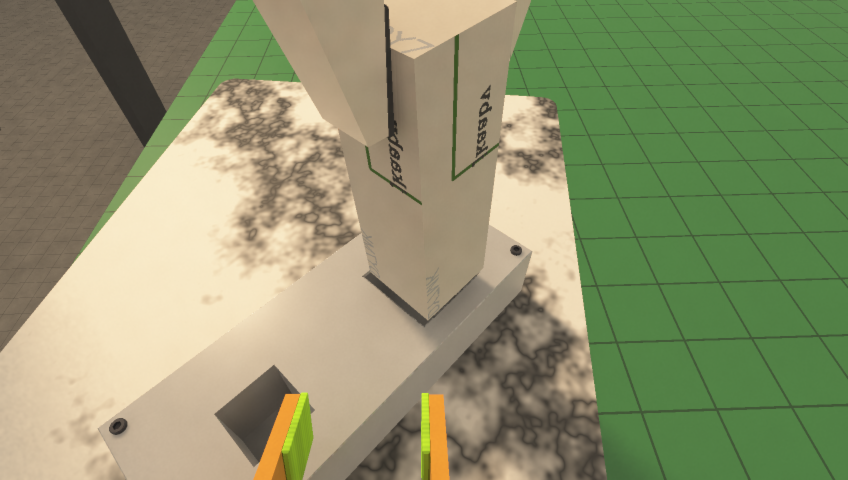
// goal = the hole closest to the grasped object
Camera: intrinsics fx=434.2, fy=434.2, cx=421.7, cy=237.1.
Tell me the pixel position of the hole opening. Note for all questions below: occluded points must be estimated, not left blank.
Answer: [421, 274]
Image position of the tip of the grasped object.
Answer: [426, 269]
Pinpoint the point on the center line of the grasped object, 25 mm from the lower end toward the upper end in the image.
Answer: [424, 232]
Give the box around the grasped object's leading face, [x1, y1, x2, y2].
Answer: [370, 226, 483, 320]
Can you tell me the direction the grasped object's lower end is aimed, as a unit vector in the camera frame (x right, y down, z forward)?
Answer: [0.04, 0.63, 0.78]
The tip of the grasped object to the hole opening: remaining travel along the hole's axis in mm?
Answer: 6 mm
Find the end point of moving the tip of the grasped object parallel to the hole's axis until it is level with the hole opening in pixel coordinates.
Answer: [426, 278]
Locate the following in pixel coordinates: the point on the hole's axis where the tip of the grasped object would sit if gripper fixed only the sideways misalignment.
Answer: [421, 265]
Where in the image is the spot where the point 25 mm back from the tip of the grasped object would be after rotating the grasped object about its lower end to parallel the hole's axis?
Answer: [426, 230]
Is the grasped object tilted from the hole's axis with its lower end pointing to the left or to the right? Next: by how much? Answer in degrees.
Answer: 2 deg right
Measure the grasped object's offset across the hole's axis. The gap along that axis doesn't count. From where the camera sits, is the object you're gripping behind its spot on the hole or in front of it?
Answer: In front
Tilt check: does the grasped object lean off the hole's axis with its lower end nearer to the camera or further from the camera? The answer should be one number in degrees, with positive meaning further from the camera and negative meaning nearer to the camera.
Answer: 2
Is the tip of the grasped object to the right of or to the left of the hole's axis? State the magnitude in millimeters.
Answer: 2 mm right
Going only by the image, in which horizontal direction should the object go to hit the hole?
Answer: Leftward
